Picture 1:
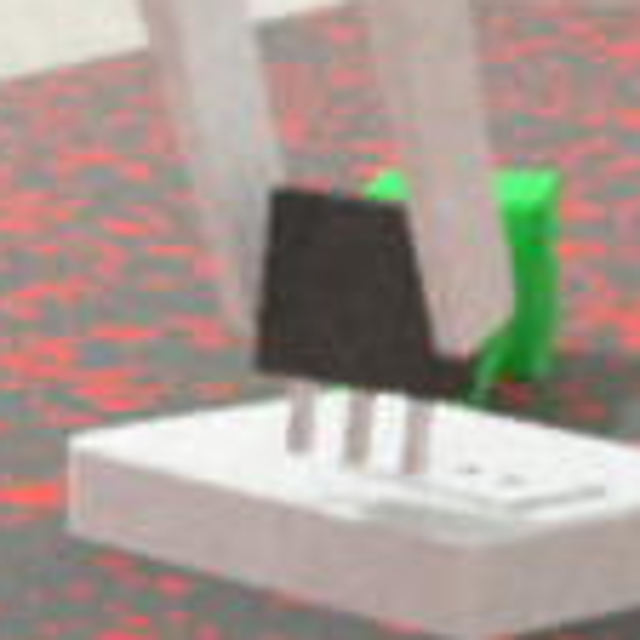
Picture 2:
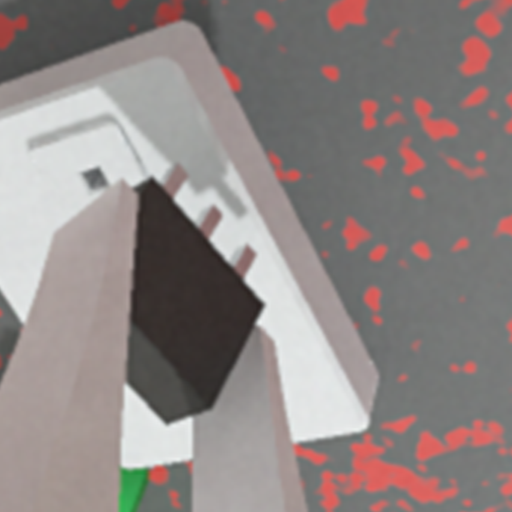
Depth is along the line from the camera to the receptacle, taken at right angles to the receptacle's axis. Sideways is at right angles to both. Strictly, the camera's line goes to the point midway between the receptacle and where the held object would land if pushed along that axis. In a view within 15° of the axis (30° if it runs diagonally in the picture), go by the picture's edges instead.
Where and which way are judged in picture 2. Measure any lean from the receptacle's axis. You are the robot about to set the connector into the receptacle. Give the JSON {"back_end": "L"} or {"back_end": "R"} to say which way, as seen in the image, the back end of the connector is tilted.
{"back_end": "L"}
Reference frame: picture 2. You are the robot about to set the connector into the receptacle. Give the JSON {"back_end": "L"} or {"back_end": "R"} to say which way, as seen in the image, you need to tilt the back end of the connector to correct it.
{"back_end": "R"}
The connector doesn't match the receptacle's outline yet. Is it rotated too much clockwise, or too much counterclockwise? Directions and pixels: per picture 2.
It's rotated too much counterclockwise.
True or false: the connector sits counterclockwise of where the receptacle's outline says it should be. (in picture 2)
True.
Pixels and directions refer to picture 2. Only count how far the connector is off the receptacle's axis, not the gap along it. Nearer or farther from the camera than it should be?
nearer
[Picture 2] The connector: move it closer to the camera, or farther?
Farther
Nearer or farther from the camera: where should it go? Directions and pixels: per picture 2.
farther
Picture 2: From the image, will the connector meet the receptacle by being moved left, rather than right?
Yes
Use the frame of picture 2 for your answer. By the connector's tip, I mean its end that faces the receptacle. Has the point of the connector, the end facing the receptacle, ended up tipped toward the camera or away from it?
Toward the camera
